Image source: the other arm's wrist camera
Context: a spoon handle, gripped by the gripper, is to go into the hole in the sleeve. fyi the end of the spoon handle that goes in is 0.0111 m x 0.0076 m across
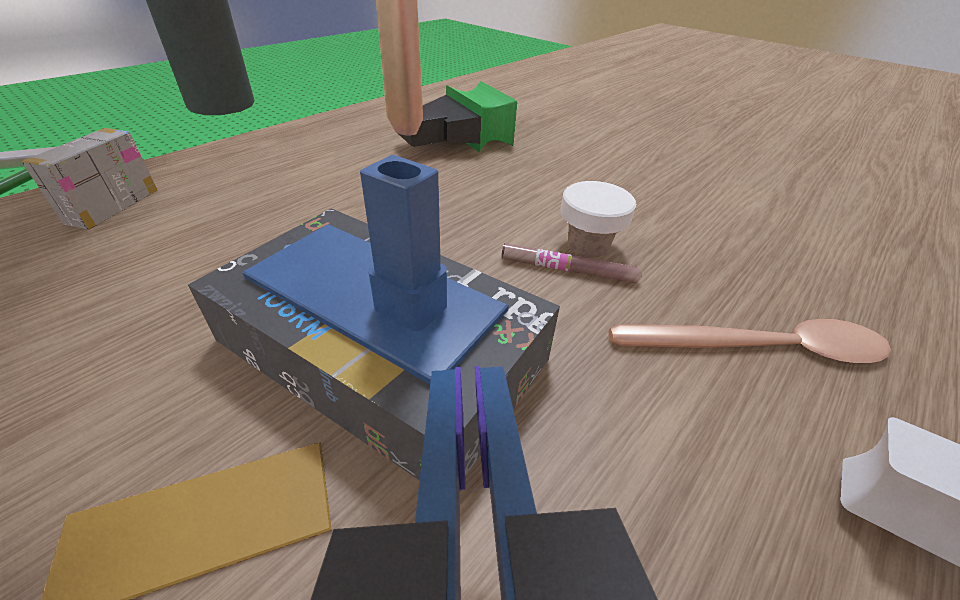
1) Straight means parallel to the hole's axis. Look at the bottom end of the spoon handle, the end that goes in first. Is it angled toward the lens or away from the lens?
toward
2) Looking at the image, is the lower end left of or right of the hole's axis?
Right
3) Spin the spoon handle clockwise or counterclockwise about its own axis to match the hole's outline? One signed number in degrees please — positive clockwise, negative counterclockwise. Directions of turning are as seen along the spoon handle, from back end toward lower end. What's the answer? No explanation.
-9
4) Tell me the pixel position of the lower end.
(405, 132)
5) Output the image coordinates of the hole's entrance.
(399, 169)
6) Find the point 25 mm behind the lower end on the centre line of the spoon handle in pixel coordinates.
(398, 27)
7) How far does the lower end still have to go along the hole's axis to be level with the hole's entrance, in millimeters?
10 mm
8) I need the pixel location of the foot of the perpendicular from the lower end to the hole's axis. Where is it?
(396, 136)
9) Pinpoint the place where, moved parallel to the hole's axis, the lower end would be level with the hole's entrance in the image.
(408, 165)
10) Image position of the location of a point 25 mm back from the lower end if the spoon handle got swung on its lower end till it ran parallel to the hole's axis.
(398, 29)
